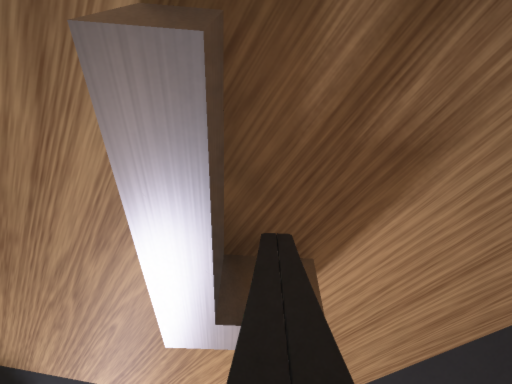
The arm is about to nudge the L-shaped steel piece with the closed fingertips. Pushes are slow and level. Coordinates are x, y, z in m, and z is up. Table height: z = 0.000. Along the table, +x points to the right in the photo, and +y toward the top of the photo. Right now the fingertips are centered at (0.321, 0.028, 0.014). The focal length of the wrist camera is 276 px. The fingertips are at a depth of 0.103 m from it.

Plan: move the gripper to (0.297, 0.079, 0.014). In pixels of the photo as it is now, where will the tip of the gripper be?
(192, 102)

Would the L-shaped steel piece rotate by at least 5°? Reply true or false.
true

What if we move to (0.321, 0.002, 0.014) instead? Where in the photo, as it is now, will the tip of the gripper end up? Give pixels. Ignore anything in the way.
(273, 278)

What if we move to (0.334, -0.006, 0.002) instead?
(299, 266)
